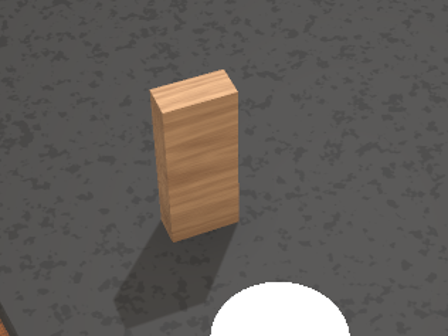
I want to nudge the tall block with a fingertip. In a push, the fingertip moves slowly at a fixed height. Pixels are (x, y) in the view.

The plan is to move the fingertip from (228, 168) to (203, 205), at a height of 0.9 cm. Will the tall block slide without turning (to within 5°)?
No
